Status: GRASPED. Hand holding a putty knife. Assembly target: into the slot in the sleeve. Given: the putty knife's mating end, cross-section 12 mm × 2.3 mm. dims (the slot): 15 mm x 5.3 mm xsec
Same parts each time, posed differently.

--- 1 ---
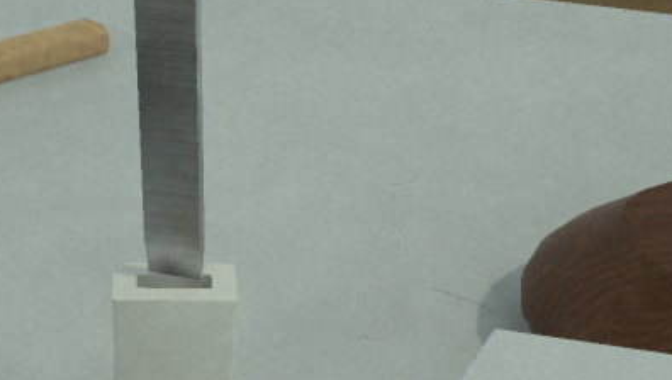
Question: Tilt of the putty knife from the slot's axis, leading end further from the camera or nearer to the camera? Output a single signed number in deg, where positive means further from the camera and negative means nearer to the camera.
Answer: -2
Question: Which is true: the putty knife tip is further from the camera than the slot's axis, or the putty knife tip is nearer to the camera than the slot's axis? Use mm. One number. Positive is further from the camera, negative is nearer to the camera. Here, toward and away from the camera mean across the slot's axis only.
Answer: 2.0
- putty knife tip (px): (175, 274)
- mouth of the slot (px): (174, 281)
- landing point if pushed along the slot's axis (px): (175, 276)

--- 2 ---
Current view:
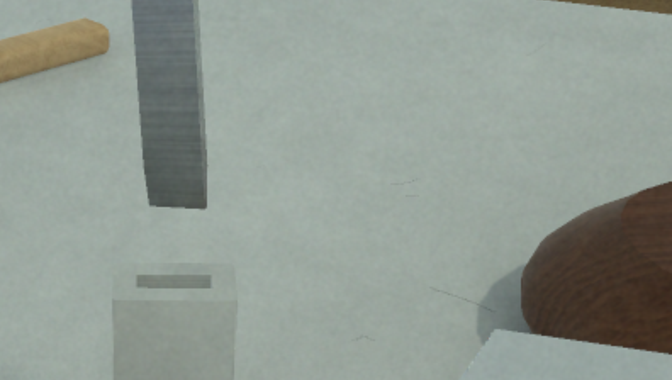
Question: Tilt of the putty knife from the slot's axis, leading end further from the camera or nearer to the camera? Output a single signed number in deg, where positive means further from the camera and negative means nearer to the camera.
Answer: -11
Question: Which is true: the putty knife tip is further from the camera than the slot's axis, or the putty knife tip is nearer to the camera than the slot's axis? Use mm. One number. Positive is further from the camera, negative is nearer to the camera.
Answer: -4.6
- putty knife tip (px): (177, 206)
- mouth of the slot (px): (174, 281)
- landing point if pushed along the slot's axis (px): (175, 293)

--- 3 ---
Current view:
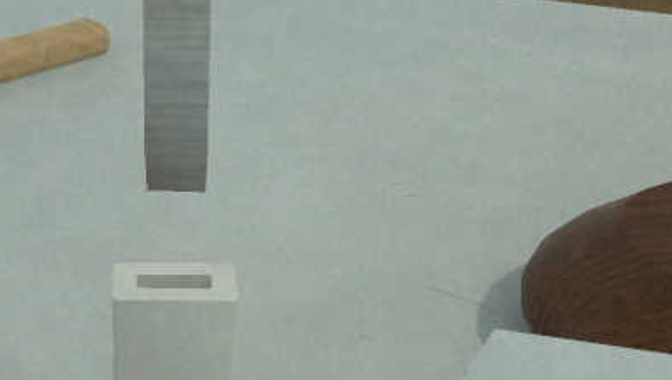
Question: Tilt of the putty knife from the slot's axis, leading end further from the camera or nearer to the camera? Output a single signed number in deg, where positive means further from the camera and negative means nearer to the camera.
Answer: -1
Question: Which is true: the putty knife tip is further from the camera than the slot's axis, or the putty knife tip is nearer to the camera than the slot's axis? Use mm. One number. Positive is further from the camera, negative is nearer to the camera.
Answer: 4.8
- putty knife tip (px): (176, 190)
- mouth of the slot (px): (174, 281)
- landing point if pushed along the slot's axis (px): (174, 269)

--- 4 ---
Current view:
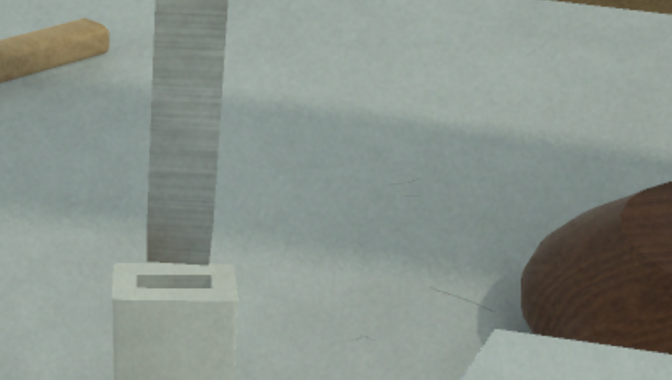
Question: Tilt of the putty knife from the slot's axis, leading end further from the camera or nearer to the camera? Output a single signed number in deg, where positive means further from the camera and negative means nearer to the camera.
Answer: -2
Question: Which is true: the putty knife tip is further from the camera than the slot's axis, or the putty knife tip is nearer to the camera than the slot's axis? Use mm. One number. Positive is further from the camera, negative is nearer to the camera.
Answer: -12.3
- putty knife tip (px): (178, 262)
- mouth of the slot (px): (174, 281)
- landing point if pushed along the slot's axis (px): (176, 313)

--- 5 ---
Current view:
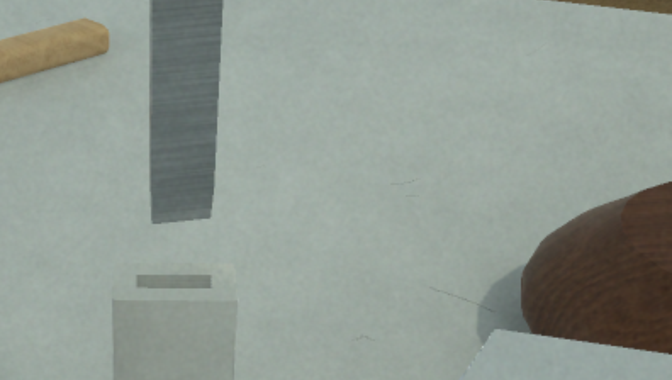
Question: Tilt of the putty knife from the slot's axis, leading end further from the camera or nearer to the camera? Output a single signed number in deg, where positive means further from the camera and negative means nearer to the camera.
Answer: 13
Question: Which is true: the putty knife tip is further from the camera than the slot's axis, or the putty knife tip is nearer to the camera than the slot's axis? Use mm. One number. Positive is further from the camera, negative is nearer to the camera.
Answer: 0.6
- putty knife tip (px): (181, 219)
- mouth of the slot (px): (174, 281)
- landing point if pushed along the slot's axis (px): (179, 279)
